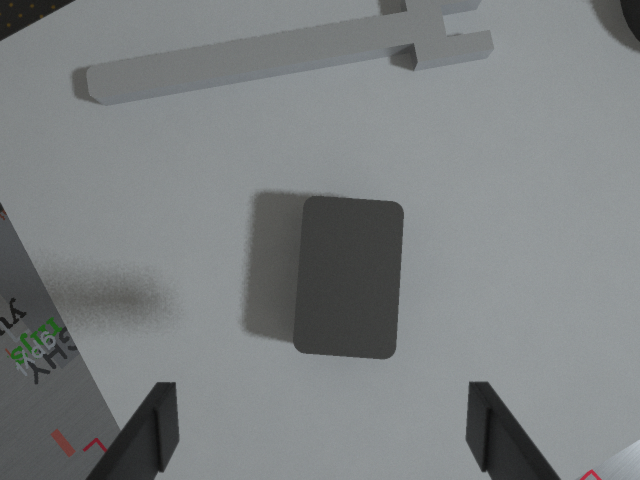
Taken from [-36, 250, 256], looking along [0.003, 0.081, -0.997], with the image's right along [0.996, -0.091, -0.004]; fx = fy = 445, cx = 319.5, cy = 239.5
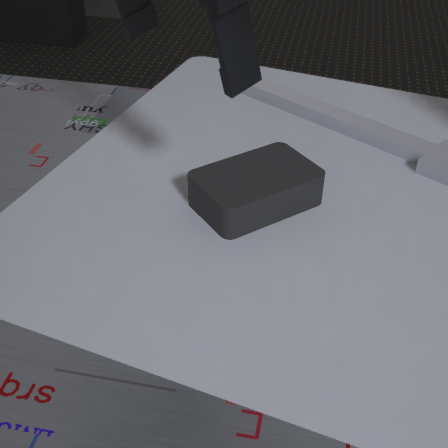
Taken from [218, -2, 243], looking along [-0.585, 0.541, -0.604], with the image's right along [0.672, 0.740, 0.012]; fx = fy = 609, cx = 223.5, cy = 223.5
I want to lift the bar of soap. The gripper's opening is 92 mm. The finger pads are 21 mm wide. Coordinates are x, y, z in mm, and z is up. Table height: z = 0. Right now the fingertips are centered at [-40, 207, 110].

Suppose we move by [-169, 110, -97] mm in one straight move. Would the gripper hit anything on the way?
No
